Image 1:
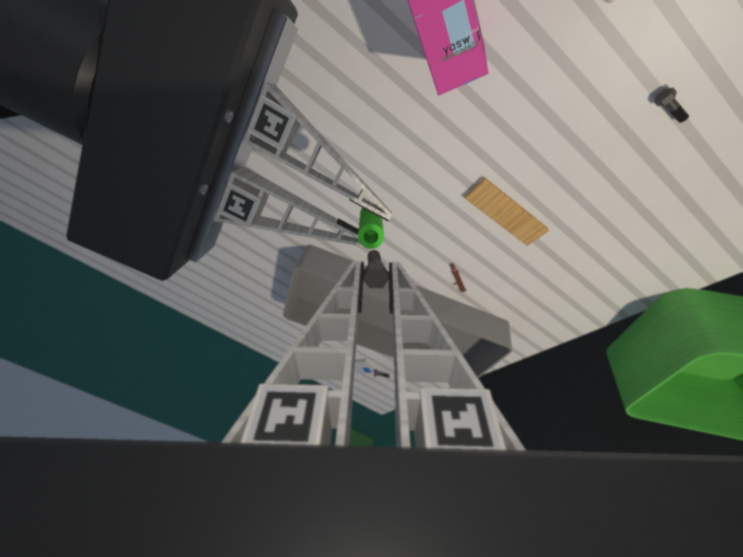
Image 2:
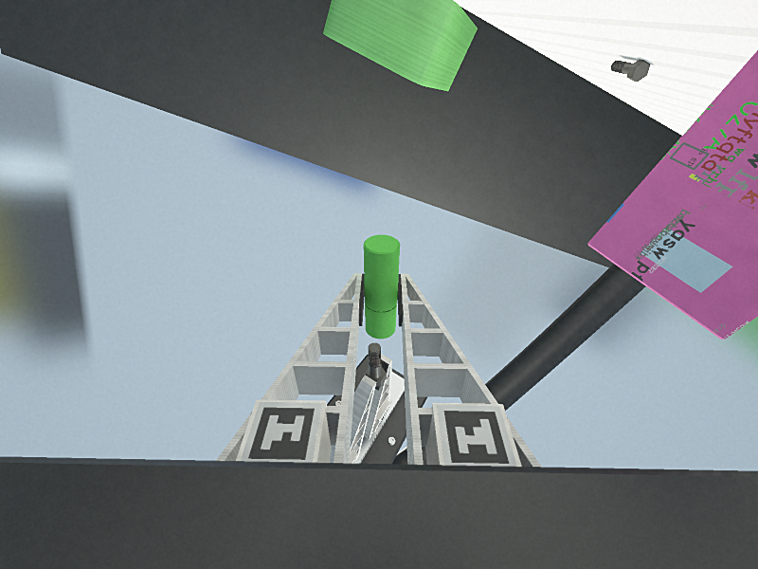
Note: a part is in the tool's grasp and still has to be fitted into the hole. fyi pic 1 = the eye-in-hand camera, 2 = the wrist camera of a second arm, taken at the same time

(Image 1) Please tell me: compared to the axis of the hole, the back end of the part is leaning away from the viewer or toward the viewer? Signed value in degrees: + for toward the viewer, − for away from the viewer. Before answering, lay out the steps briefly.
Leading end at [373, 255]
20 mm back along its center line: [375, 274]
If it were straight, that would be at [374, 274]
The difference has a component of 0.6 px toward the viewer
At about 2.27 px/mm, that's 0.6 / 2.27 = 0.3 mm
Its back end leans asin(0.3 / 20) = 1° that way, so its leading end points away from the viewer
So: 1
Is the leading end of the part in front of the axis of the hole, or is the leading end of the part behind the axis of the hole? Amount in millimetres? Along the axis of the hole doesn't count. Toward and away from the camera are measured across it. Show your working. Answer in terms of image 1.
Image 1: leading end at [373, 255], hole at [371, 236]
Image 2: leading end at [374, 347], hole at [380, 327]
Let g be the gap along the axis, d the offset away from image 1's camera, and s the offset to the right in image 1
s ≈ 1.1 mm
In image 1 it looks 8.5 mm out along the axis: 0.33 g + 0.94 d - 0.01 s = 8.5
In image 2 it looks 8.7 mm out along the axis: 0.71 g - 0.36 d - 0.6 s = 8.7
Solving: g = 15.1 mm, d = 3.8 mm
So: behind, 3.8 mm
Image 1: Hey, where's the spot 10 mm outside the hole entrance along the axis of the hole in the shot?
[371, 244]
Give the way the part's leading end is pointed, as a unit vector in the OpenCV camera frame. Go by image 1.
[-0.03, -0.43, 0.90]
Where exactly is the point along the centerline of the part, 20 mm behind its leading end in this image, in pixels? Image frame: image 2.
[375, 374]
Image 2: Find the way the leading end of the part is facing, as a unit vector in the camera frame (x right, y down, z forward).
[-0.02, -0.78, -0.62]
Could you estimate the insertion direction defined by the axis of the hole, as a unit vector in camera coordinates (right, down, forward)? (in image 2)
[0.01, -0.79, -0.61]
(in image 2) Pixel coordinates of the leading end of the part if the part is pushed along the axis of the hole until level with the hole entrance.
[374, 323]
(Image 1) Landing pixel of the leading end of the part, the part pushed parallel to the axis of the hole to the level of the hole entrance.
[373, 243]
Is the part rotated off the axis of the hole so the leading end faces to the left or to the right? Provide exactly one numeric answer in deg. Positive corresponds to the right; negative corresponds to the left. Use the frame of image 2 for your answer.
-1
